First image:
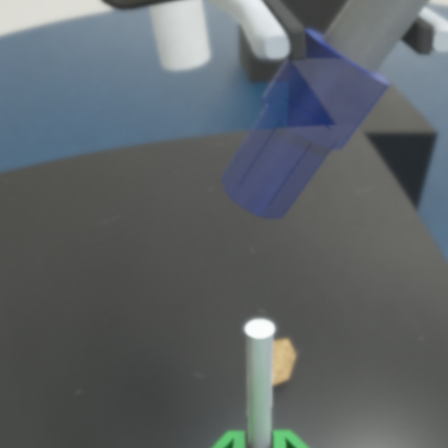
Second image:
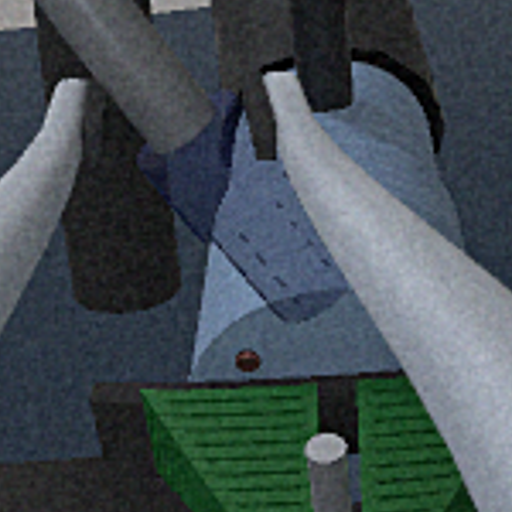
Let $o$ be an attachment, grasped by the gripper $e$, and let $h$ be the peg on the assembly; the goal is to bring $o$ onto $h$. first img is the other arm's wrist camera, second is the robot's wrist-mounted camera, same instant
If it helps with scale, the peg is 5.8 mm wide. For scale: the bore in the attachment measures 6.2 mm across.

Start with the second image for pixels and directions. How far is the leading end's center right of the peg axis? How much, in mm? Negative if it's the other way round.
1.3
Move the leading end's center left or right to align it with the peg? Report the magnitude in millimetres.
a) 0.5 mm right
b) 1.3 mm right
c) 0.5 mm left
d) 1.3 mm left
d
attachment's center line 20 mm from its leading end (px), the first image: [317, 100]
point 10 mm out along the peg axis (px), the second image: [320, 403]
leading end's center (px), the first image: [253, 195]
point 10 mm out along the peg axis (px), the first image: [260, 288]
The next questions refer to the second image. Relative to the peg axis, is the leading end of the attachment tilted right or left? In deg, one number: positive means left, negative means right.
-28
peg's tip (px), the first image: [259, 328]
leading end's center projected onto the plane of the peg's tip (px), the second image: [333, 438]
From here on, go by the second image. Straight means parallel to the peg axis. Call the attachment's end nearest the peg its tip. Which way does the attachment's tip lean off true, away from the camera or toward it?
Toward
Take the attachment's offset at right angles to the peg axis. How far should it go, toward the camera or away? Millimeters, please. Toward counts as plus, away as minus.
+1.7 mm
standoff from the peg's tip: 30.4 mm
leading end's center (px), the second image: [317, 289]
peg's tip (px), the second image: [325, 447]
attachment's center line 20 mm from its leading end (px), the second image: [227, 180]
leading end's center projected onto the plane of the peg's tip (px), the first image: [254, 334]
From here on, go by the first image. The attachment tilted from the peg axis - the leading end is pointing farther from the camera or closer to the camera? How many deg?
7° farther
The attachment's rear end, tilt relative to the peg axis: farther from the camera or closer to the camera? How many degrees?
7° closer
